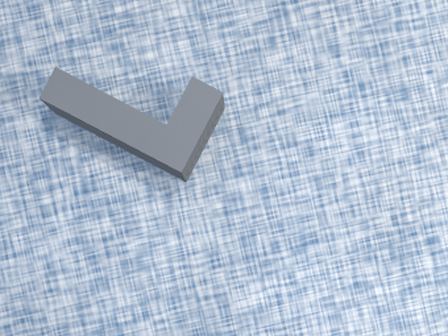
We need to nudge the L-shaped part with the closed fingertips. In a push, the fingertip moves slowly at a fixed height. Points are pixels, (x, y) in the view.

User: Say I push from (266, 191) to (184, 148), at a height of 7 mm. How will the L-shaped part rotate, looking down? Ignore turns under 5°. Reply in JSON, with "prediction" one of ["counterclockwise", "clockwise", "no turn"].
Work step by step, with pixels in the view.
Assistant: In the view, it goes mostly left.
The center of mass is at (142, 124).
The push's line passes through the center of mass.
Pushing left, through the center of mass, slides it with almost no turn.
Answer: {"prediction": "no turn"}
